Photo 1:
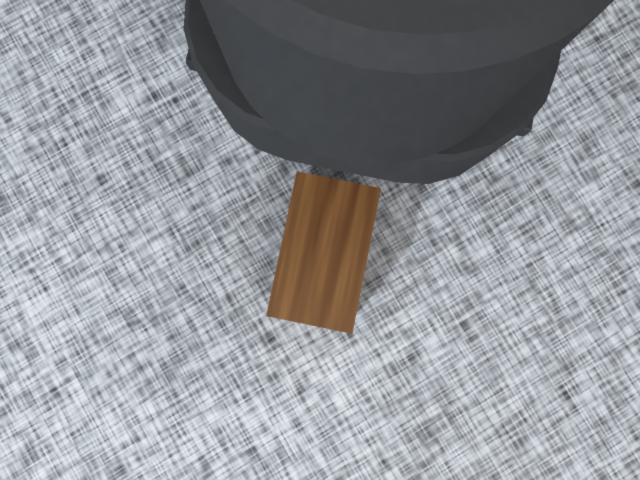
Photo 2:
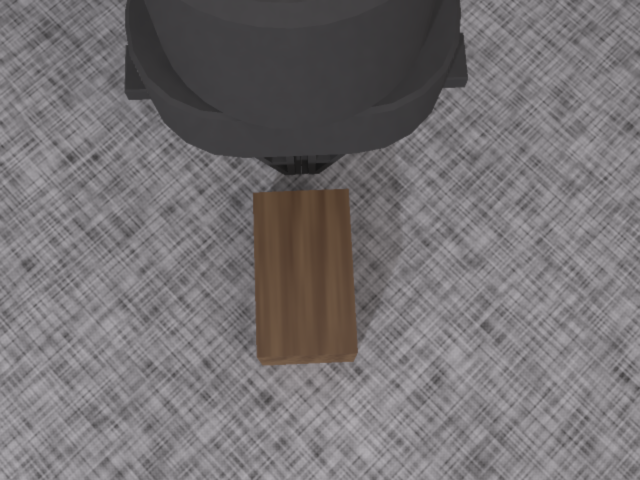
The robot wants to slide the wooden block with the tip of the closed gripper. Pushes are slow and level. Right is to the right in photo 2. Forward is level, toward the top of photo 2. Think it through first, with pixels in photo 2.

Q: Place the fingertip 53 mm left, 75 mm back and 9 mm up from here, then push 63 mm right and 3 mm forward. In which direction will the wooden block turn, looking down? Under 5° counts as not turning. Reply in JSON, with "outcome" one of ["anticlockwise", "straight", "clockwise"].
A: Center of mass: (304, 279)
Path: (146, 363) to (329, 355)
Looking along the push, its line passes 27 mm right of the center of mass.
Pushing on the right turns it counterclockwise.
Answer: {"outcome": "anticlockwise"}
